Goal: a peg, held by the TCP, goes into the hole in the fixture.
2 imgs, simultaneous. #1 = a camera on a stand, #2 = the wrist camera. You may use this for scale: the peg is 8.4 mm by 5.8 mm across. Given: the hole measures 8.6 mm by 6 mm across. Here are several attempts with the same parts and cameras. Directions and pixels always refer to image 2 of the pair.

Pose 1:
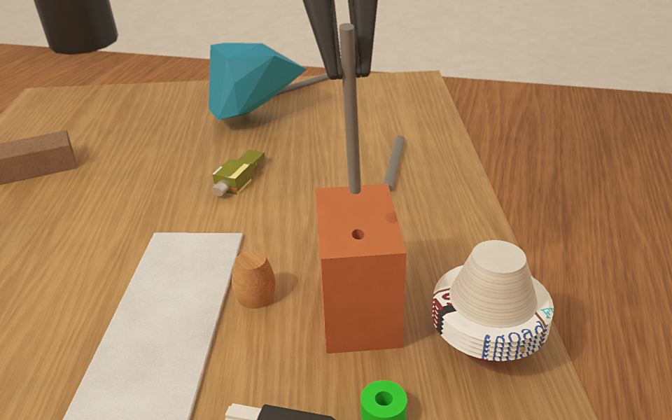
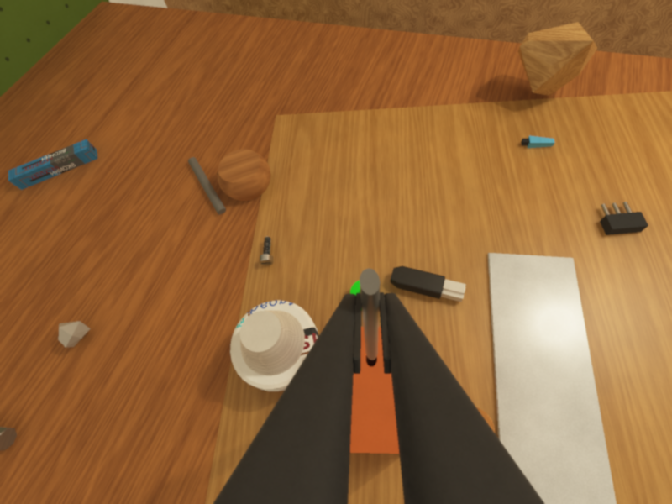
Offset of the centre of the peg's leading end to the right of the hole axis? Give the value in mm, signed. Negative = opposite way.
1.0
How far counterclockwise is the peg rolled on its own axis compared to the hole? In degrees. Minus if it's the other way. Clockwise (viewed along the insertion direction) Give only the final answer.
5
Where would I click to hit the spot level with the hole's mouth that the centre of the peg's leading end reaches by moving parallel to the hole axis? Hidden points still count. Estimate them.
[373, 361]
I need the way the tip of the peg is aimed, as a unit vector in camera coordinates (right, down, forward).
[0.09, 0.49, 0.86]

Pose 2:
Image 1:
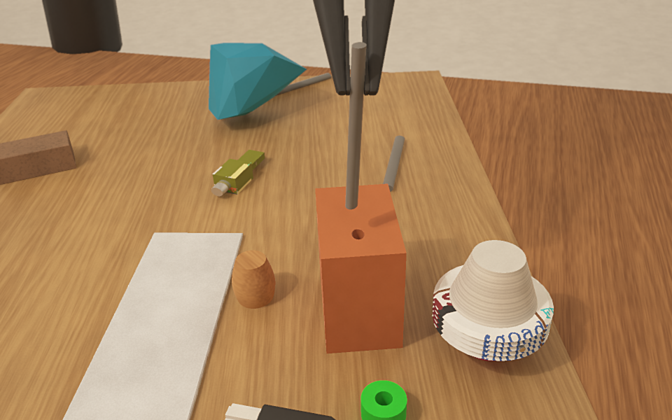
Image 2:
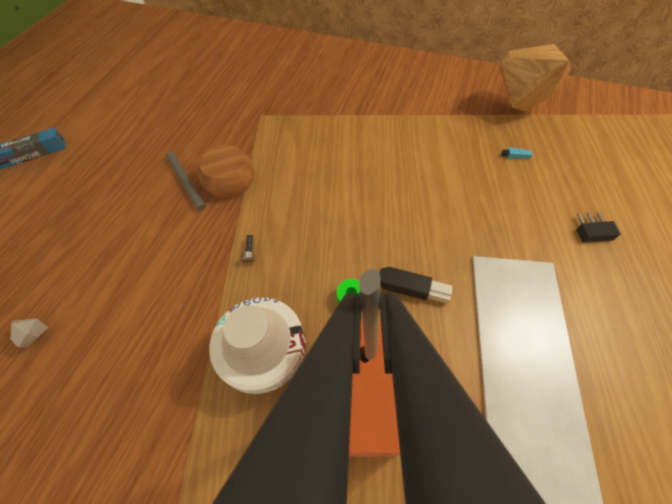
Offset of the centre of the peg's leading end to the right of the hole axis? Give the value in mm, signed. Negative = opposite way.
2.7
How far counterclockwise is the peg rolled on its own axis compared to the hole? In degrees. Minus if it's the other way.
-22
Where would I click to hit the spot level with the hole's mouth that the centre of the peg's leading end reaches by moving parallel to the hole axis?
[370, 359]
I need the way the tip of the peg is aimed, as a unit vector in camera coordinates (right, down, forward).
[0.09, 0.49, 0.86]
